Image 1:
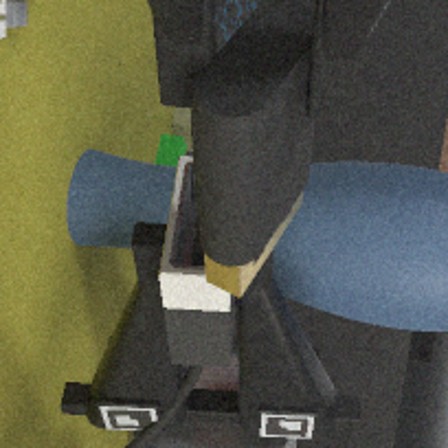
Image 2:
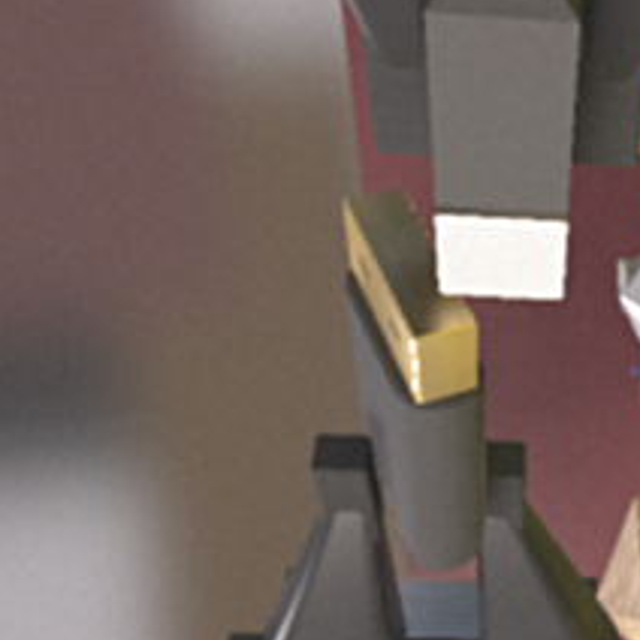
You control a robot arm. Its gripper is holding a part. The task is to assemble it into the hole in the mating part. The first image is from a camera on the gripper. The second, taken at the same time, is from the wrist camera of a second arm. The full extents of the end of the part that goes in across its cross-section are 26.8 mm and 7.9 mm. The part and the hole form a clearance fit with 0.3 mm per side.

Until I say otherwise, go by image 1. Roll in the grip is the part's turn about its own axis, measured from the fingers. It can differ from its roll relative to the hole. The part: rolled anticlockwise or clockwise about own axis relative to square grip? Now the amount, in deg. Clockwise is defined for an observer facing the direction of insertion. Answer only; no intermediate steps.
Clockwise, 25°

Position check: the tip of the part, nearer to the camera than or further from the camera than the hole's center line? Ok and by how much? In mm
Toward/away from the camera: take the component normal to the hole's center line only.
Nearer, 9.5 mm

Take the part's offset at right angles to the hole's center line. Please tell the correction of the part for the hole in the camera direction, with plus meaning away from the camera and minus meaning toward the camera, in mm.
+9.5 mm

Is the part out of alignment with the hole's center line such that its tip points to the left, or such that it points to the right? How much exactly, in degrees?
0°

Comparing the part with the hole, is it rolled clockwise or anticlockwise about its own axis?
Clockwise

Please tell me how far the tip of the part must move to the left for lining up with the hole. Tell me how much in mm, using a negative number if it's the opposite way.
10.9

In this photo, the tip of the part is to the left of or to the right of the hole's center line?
Right

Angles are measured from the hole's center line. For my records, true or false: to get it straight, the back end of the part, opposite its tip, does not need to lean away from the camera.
False

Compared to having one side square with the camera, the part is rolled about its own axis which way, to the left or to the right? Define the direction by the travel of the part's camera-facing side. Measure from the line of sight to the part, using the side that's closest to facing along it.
Left
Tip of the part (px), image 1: (255, 241)
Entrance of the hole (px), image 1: (202, 213)
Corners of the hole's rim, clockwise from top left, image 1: (189, 164), (228, 167), (216, 267), (174, 264)
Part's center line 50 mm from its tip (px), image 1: (259, 57)
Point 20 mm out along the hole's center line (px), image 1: (198, 146)
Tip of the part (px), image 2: (407, 258)
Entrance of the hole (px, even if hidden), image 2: (507, 200)
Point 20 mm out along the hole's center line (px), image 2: (506, 307)
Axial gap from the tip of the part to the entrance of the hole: 2.6 mm
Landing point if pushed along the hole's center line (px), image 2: (405, 243)
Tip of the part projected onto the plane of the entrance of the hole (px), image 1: (255, 248)

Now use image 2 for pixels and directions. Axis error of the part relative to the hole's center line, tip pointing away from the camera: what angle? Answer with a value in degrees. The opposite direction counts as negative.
4
